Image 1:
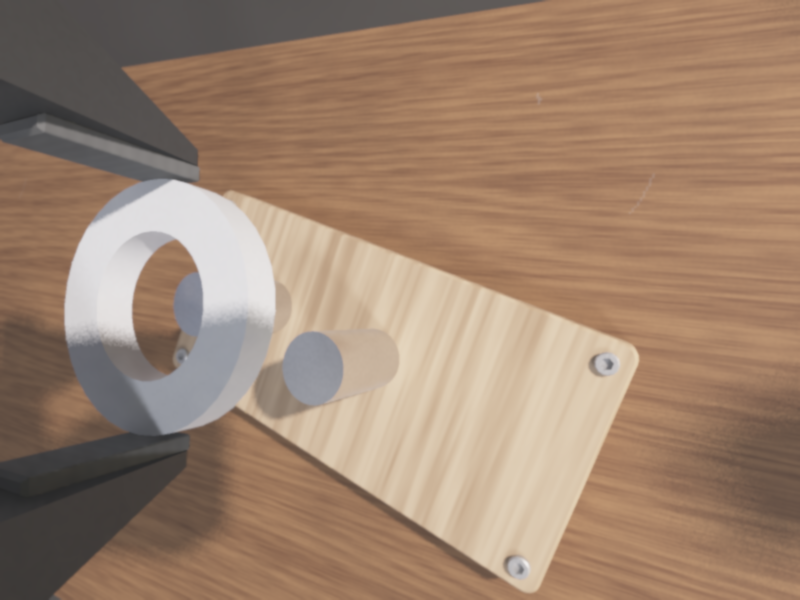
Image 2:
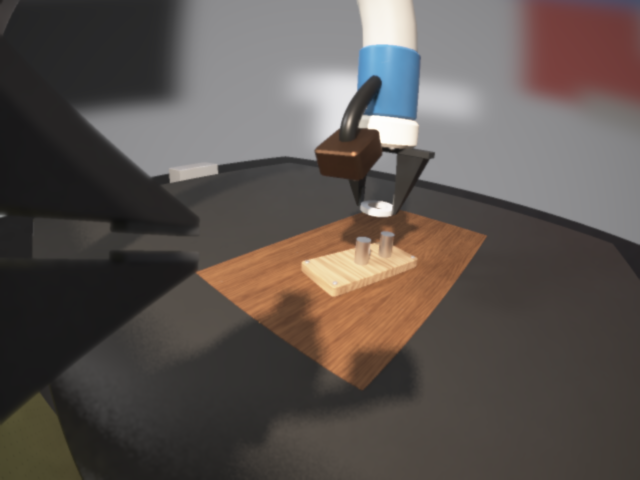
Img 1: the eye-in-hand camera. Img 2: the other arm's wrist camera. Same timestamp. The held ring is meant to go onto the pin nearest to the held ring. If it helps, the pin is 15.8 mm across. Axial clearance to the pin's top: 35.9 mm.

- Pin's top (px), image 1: (312, 368)
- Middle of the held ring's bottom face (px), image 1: (179, 307)
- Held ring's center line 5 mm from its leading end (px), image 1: (149, 305)
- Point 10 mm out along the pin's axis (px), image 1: (281, 372)
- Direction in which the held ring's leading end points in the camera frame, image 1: [0.40, 0.05, 0.92]
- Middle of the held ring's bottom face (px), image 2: (377, 210)
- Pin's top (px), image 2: (363, 239)
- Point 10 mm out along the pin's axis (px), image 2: (364, 231)
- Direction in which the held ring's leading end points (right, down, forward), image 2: [-0.05, 0.91, 0.42]
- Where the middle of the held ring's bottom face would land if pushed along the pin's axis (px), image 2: (373, 243)
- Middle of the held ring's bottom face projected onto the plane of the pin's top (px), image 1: (321, 310)
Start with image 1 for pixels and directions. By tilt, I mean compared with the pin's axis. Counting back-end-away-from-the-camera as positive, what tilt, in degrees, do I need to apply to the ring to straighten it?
2 degrees
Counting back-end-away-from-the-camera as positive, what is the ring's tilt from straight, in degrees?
-2 degrees
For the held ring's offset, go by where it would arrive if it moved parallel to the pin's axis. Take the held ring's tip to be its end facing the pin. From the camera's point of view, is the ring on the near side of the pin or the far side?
The near side.
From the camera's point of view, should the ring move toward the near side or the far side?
Toward the far side.
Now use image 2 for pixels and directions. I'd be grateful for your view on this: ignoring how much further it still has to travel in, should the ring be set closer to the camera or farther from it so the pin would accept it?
farther
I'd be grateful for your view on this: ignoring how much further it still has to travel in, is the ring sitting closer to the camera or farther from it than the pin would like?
closer
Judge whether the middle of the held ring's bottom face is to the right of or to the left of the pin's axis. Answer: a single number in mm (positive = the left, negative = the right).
-10.5
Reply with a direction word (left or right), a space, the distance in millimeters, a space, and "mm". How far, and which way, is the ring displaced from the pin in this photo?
right 10.5 mm
